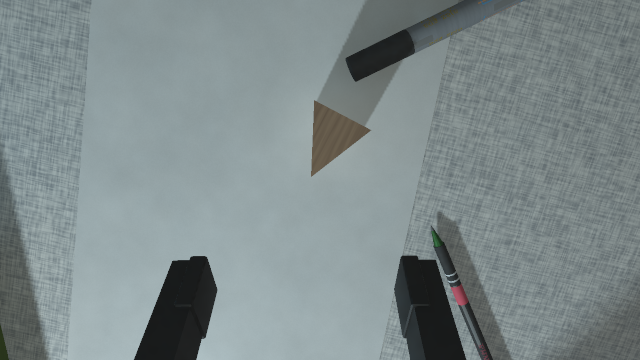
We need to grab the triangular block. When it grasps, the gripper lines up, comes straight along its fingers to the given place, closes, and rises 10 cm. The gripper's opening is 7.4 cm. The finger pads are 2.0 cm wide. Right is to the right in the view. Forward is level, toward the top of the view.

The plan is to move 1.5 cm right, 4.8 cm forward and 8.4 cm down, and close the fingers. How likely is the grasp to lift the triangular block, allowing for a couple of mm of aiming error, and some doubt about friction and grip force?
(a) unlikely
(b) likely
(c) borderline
b
